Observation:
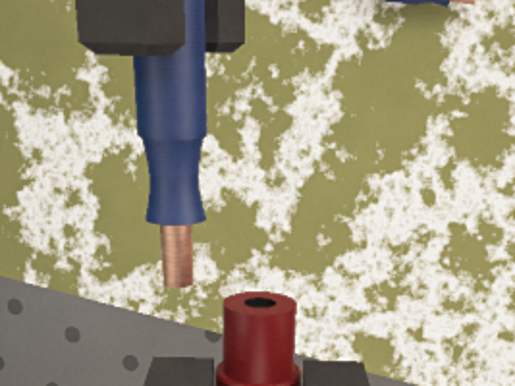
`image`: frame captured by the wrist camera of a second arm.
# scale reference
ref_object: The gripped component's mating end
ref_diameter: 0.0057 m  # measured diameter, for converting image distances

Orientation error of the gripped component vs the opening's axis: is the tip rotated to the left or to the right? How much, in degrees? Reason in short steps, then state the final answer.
Tip at [178, 283]
30 mm back along its center line: [171, 115]
If it were straight, that would be at [174, 115]
The difference has a component of 2.8 px to the left
At about 5.91 px/mm, that's 2.8 / 5.91 = 0.5 mm
Its back end leans asin(0.5 / 30) = 1° that way, so its tip points to the right
=> 1° right
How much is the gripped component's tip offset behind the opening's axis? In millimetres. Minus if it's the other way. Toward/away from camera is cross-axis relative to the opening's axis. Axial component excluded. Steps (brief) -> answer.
Tip at [178, 283], opening at [259, 302]
Gap along the axis ≈ 1.7 mm
Pushed straight in, it lands at [178, 291]
Its miss has a component of 10.4 px away from the viewer
Scale that way ≈ 1.72 px/mm
Offset = 10.4 / 1.72 = 6.0 mm
=> 6.0
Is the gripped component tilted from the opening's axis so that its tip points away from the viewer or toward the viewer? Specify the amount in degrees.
1° away
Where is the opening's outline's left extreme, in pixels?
[243, 302]
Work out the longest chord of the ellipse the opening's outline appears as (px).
33
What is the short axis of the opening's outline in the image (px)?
11
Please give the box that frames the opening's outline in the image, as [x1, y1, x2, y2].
[243, 297, 276, 308]
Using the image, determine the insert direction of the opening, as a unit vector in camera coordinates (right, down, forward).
[-0.03, 0.92, 0.39]
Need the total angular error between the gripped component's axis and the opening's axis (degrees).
1
